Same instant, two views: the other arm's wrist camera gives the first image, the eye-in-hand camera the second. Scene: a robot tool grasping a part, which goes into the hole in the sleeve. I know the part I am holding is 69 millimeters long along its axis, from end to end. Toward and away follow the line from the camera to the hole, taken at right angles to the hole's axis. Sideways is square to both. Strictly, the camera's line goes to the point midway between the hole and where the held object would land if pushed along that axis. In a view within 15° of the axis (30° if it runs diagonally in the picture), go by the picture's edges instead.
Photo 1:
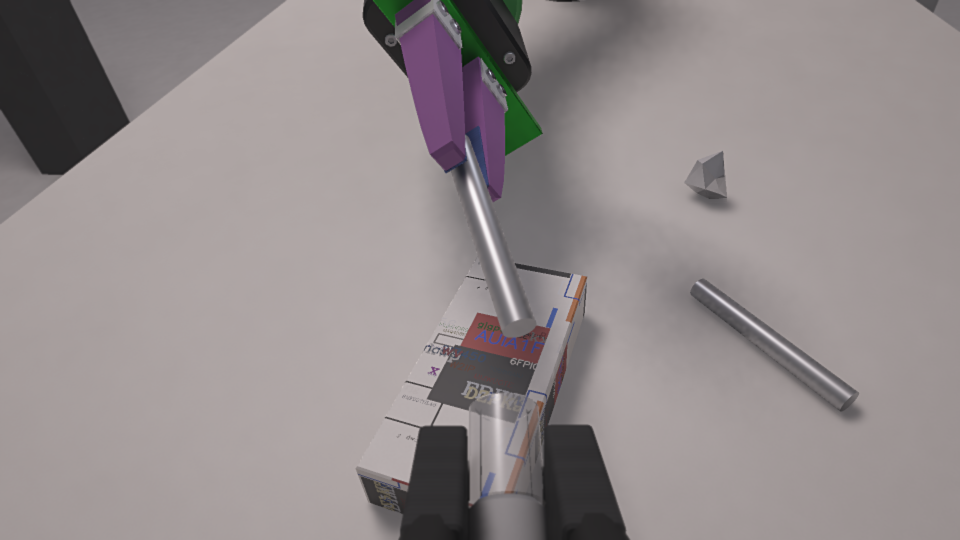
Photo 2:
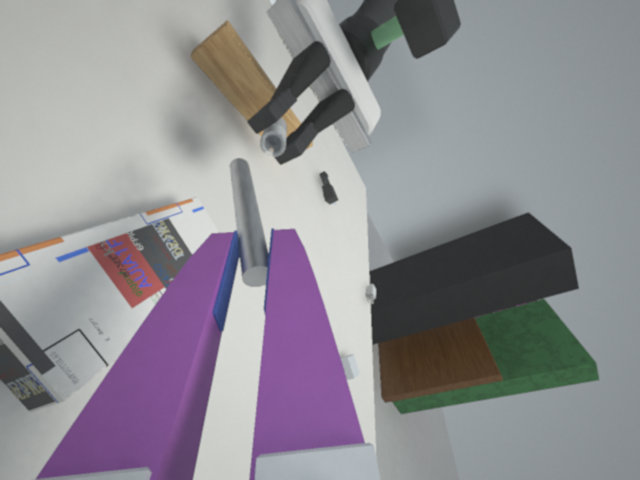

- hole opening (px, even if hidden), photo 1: (503, 408)
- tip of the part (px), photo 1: (519, 328)
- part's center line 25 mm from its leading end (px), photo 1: (493, 251)
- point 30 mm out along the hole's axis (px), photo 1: (499, 290)
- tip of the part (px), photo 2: (239, 167)
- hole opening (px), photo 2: (272, 144)
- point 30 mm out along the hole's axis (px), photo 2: (269, 160)
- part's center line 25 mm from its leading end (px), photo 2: (244, 195)
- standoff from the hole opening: 28.3 mm
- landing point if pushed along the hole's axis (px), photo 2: (247, 151)
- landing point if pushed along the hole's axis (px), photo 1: (525, 435)

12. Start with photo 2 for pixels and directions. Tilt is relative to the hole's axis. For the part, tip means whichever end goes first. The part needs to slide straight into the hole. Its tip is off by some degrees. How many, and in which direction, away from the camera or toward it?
4 degrees, toward the camera.

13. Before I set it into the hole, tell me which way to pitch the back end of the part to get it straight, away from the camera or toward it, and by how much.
Toward the camera by 4°

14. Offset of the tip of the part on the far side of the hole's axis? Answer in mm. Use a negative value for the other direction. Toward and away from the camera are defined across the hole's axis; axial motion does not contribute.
9.1

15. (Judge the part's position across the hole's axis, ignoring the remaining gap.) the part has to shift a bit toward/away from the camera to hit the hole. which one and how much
toward, 9.1 mm

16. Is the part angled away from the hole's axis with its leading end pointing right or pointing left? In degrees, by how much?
14° left

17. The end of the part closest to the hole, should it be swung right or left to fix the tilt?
It should be swung right.

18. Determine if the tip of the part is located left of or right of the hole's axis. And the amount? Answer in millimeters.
11.2 mm left

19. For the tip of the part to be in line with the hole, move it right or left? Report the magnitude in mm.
11.2 mm right

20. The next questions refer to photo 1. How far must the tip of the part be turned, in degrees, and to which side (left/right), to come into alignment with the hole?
14 degrees, left

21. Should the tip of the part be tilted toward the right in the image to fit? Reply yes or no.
no

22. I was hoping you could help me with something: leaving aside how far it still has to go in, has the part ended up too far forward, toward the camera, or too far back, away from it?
back

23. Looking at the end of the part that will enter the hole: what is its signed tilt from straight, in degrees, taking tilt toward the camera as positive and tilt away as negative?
-5°
